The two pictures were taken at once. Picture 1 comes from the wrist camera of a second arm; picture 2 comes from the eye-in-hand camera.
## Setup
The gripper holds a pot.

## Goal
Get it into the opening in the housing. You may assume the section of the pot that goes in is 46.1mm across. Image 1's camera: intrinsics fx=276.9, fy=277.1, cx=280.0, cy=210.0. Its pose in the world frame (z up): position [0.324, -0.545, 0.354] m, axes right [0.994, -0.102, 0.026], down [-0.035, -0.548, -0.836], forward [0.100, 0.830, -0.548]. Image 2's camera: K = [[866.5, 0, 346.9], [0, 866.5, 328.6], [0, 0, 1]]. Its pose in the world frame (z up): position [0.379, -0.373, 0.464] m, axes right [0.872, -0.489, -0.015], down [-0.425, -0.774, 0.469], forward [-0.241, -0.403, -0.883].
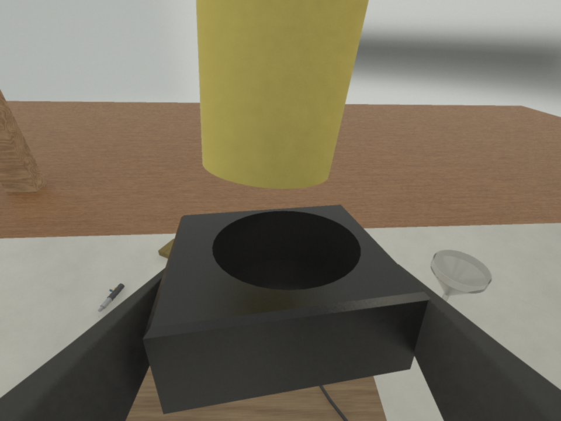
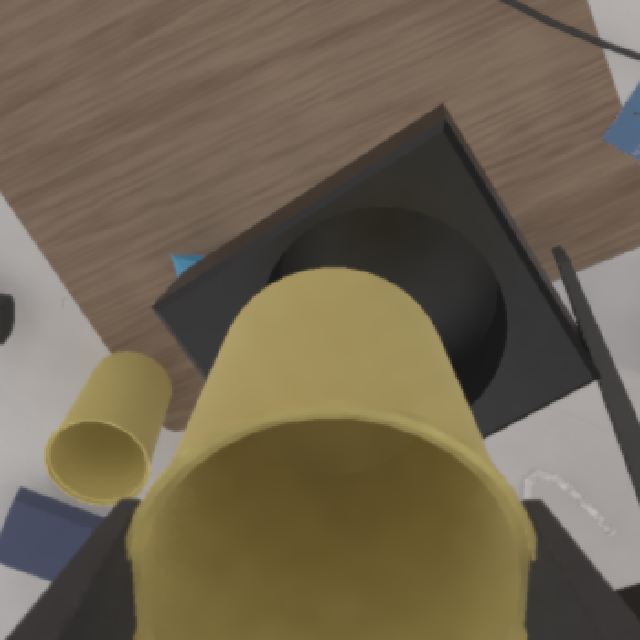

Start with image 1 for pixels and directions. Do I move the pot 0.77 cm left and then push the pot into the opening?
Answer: No. That move goes the wrong way. Swing the pot's back end 6° left, pivoting on its tip. Move the pot 0.77 cm right. Then guide it straight in.
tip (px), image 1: (266, 165)
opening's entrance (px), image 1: (286, 241)
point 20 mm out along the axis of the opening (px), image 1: (287, 194)
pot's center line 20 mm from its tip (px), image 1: (272, 108)
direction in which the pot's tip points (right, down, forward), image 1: [-0.11, 0.89, 0.43]
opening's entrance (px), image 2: (382, 328)
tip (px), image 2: (332, 376)
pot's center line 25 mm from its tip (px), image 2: (332, 430)
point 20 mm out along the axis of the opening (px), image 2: (377, 360)
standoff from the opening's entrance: 3.03 cm
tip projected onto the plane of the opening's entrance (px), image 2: (346, 325)
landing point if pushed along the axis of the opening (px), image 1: (267, 236)
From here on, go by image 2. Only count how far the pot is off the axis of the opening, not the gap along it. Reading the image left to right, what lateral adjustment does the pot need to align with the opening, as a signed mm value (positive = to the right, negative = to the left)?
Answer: +8.5 mm
